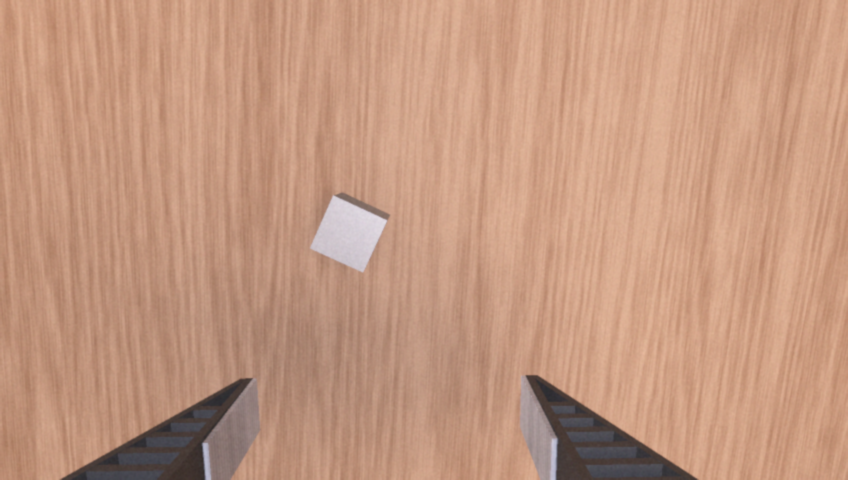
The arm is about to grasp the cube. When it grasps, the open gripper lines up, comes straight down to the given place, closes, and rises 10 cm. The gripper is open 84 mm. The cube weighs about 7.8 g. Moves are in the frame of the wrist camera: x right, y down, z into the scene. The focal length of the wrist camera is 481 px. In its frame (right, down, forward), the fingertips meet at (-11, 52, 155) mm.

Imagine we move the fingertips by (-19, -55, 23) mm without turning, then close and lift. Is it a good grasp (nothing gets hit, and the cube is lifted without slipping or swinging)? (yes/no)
yes

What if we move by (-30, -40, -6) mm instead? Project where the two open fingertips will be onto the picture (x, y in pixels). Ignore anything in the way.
(153, 280) and (426, 277)
